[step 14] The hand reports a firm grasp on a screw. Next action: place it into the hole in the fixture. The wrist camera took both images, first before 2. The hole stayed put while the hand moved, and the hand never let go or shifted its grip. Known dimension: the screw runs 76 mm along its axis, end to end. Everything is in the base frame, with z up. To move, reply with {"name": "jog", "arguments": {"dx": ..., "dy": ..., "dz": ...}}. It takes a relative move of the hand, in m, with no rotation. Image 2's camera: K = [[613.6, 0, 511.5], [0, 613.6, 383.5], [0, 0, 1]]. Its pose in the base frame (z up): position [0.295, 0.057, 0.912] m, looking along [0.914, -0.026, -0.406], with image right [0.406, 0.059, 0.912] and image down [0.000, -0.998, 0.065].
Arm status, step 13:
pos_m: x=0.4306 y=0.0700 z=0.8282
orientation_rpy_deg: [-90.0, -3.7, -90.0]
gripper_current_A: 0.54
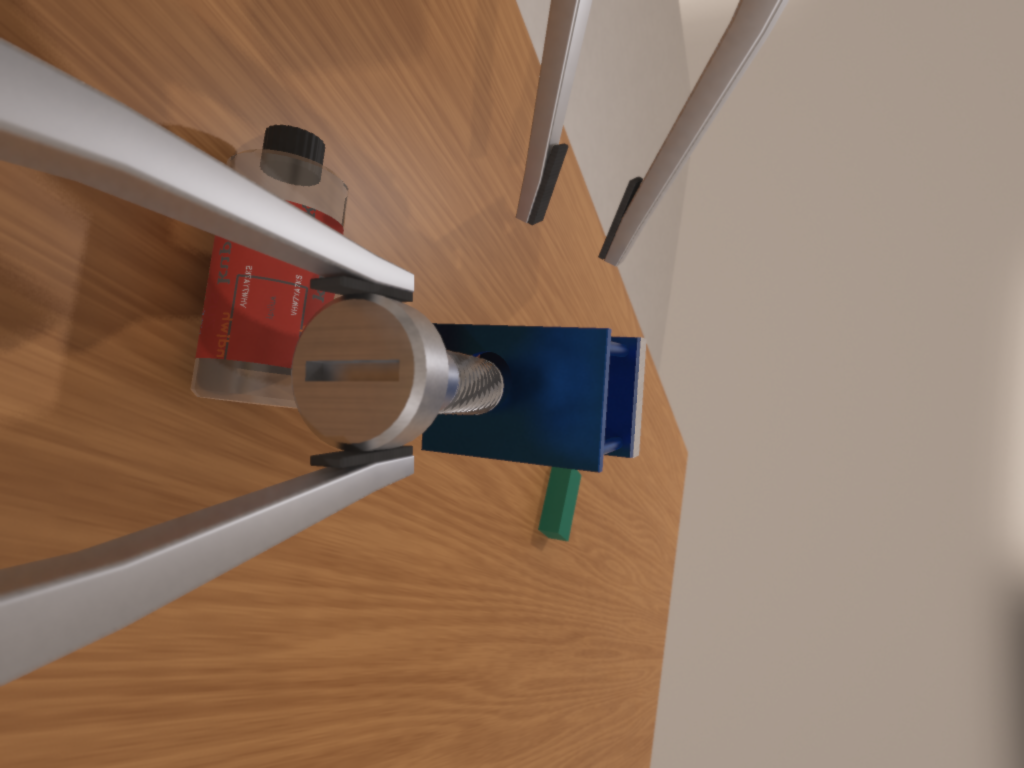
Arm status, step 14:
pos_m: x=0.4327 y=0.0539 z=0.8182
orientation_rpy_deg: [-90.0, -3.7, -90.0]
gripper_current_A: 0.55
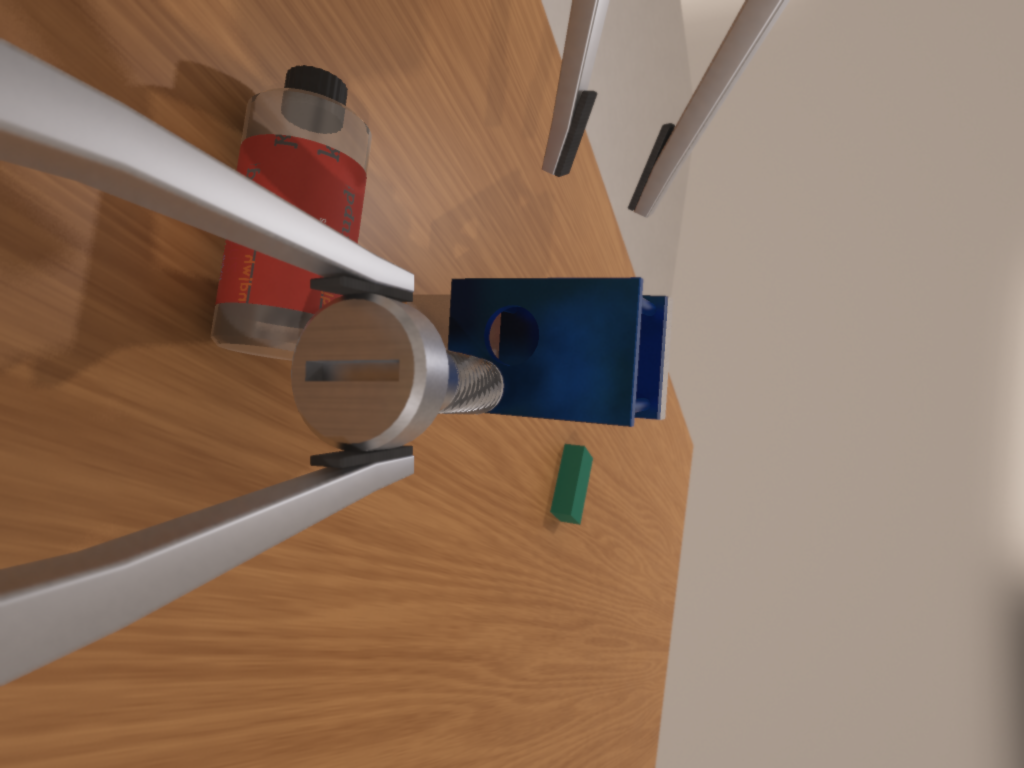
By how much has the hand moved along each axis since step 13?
x=0.0021 y=-0.0161 z=-0.0100
